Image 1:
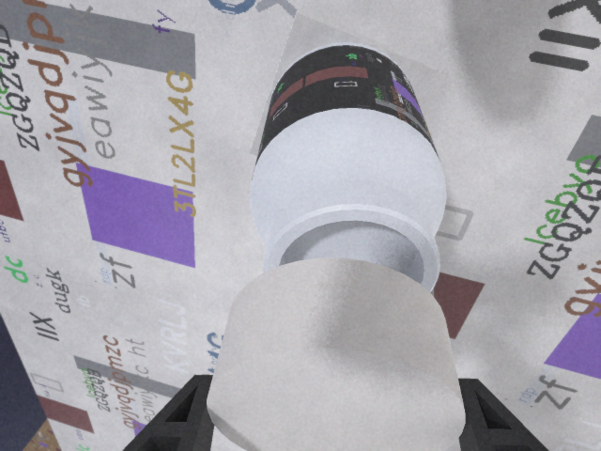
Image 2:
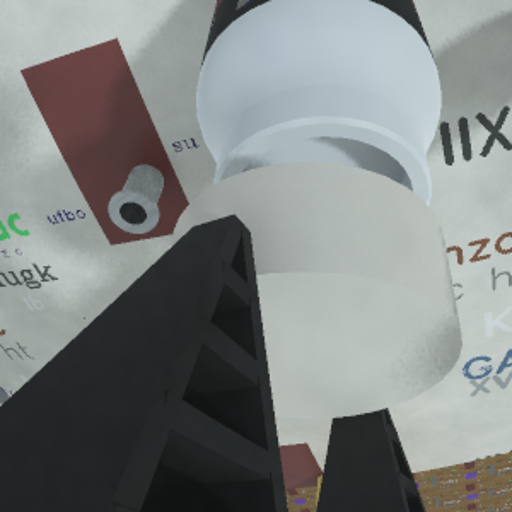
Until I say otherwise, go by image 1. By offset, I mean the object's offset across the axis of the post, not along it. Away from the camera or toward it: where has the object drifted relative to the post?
Away from it
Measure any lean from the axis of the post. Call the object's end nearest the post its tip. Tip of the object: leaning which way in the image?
Right
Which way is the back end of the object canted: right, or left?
It's canted left.
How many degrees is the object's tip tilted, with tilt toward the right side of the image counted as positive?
2°
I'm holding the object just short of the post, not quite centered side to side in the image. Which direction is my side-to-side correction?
Rightward.
